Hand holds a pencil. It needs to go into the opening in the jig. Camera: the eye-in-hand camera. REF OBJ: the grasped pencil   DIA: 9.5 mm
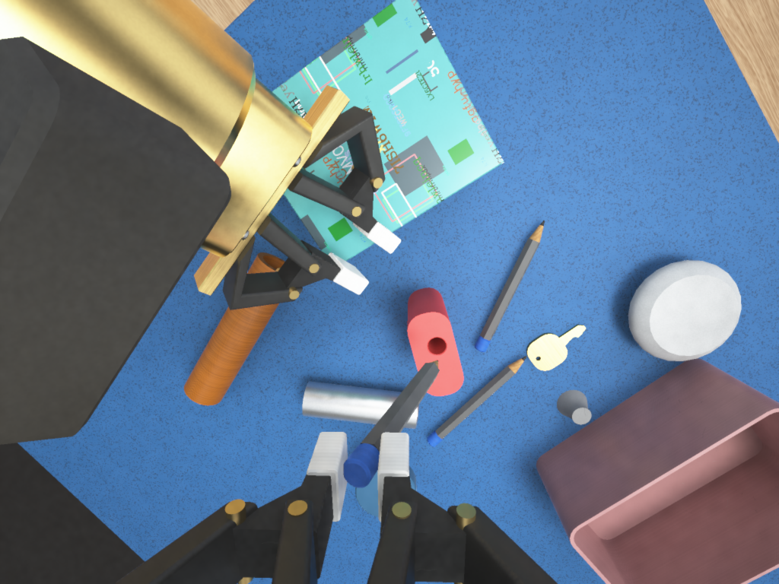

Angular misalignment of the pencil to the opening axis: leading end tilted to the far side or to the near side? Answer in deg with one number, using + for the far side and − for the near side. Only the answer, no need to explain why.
8

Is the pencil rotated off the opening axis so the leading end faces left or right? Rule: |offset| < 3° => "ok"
right

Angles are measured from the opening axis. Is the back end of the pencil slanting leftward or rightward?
It slants leftward.

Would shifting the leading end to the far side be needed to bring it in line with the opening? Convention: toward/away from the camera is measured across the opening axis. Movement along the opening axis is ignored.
yes

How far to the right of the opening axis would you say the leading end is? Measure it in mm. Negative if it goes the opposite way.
-1.0

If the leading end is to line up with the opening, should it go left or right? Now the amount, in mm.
1.0 mm right
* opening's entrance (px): (436, 346)
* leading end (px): (437, 360)
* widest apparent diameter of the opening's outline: 18 px
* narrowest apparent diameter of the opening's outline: 17 px
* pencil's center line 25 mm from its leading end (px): (426, 376)
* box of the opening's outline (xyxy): [427, 337, 446, 354]
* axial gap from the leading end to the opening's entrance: 28.8 mm
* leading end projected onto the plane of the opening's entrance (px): (434, 341)
